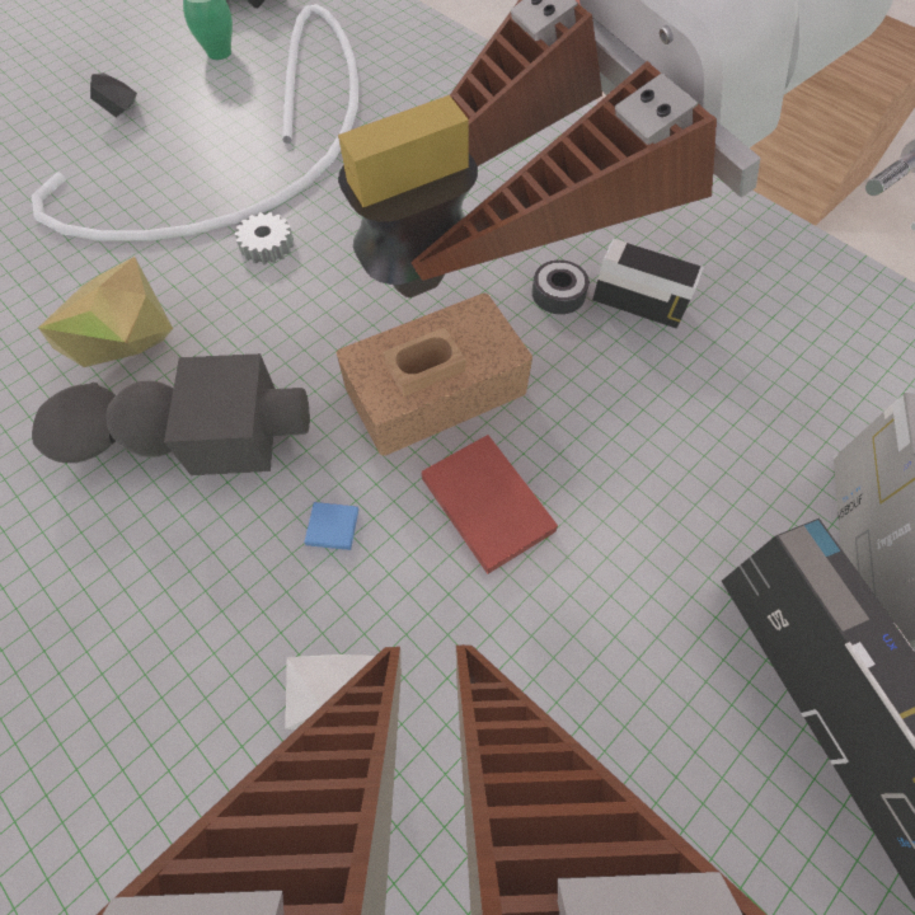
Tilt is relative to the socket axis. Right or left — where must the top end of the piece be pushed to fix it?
It must be pushed to the right.
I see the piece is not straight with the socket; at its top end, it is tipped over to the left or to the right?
It is tipped to the left.
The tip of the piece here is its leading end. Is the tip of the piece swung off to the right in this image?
Yes.
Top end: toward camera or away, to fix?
away
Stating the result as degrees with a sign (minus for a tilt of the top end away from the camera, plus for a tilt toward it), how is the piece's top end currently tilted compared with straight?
+3°
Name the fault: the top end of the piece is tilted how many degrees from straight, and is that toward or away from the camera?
3 degrees toward the camera
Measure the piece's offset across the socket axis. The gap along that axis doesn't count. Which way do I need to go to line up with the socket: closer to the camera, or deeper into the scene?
Closer to the camera.
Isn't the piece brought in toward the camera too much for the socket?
No
